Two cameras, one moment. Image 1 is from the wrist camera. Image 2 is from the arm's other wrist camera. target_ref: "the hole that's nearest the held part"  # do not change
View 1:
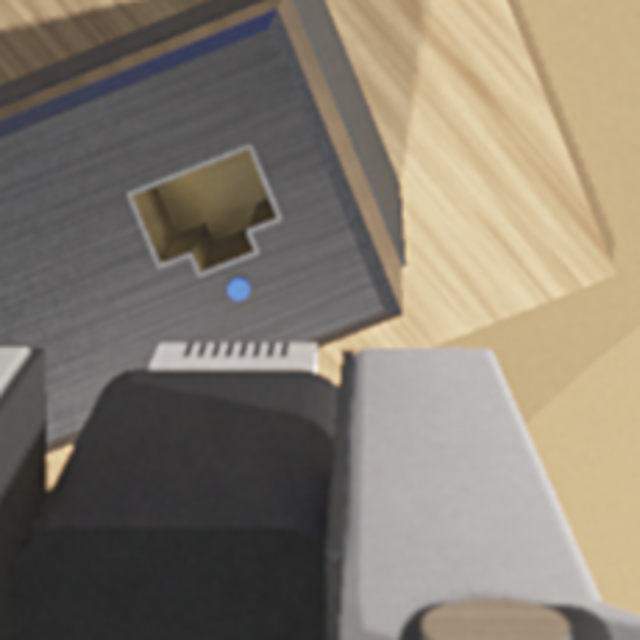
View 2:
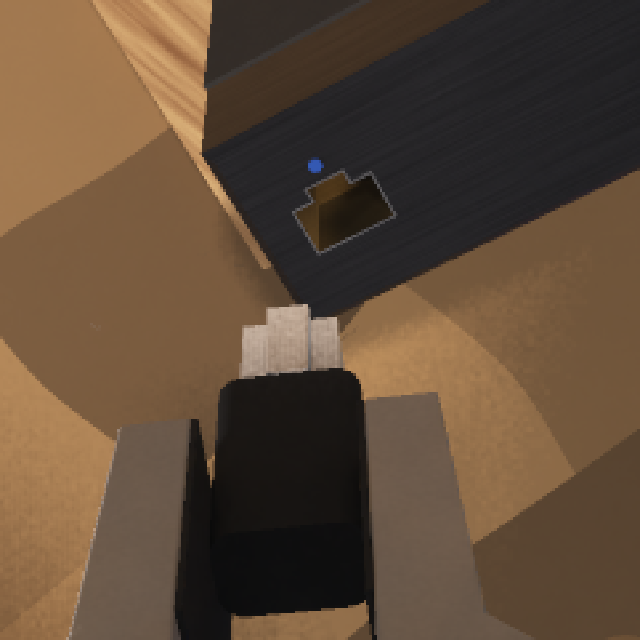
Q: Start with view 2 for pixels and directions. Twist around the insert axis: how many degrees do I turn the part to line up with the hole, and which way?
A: 22°, counterclockwise

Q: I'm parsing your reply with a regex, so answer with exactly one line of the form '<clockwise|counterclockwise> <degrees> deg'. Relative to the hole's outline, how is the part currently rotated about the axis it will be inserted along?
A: clockwise 22 deg

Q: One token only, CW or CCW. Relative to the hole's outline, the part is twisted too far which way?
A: CW

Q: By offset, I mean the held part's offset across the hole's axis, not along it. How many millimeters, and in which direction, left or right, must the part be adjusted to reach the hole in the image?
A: 7.1 mm, right

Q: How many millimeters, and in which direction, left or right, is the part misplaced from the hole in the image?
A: 7.1 mm, left

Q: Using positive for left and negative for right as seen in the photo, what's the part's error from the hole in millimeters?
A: +7.1 mm

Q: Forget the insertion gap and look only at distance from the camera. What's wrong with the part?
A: Too close to the camera.

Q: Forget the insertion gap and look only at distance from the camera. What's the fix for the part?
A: Move it away from the camera.
